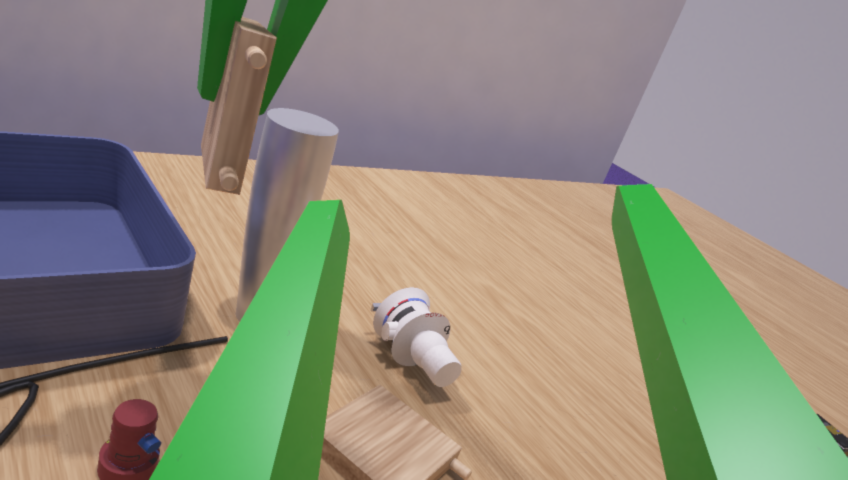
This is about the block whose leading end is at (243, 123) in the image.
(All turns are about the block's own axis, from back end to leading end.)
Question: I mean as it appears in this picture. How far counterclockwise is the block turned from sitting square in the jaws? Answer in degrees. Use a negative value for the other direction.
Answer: 4
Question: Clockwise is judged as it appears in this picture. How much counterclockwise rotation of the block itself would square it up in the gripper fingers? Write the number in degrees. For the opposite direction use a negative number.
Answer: -4
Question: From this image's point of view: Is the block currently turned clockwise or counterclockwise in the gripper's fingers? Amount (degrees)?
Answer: Counterclockwise, 4 degrees
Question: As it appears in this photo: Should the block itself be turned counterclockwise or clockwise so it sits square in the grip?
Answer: Clockwise
